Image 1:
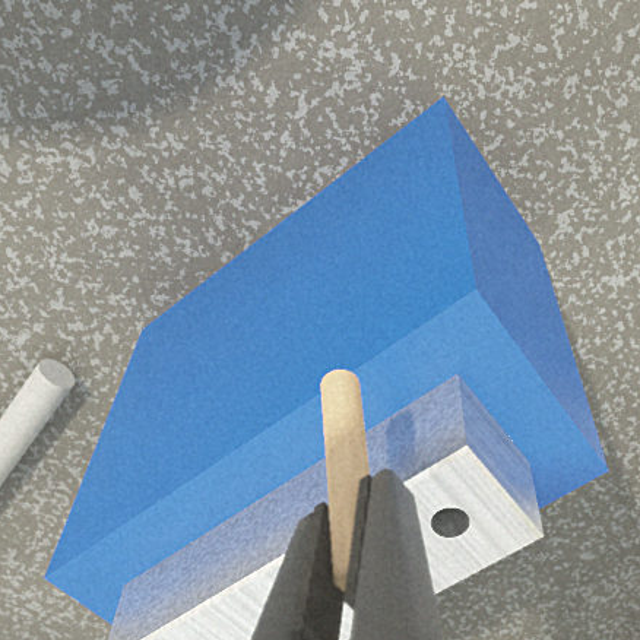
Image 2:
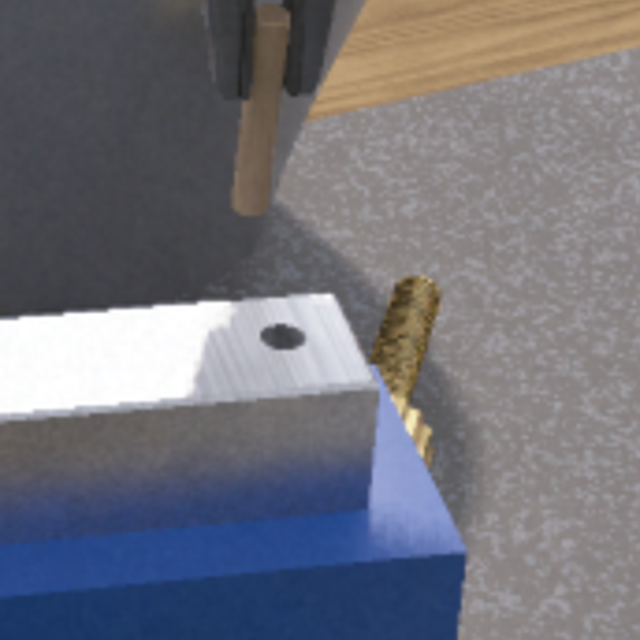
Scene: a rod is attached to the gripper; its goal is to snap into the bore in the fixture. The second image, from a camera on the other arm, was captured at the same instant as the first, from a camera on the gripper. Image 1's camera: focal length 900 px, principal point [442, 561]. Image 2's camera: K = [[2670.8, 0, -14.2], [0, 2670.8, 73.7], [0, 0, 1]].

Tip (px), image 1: [340, 383]
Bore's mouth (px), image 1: [450, 522]
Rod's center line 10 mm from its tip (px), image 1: [346, 449]
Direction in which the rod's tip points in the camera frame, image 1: [-0.13, -0.76, 0.64]
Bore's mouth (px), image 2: [282, 337]
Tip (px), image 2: [249, 206]
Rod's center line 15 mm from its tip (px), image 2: [261, 99]
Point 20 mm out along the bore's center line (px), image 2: [295, 170]
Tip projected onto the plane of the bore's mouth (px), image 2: [249, 216]
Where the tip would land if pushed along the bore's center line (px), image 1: [340, 376]

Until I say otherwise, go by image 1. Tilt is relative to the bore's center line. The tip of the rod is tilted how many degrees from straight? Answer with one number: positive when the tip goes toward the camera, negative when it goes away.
+7°

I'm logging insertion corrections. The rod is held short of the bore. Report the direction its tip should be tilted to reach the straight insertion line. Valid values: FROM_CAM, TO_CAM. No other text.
FROM_CAM

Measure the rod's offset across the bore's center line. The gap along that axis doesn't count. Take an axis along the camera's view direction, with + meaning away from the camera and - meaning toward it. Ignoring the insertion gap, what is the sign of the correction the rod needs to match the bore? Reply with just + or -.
+

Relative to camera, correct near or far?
Far

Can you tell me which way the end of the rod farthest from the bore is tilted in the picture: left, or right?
Right

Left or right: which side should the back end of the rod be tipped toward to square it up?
Left

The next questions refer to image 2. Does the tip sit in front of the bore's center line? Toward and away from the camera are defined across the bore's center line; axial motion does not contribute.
No

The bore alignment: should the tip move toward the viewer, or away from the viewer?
Toward
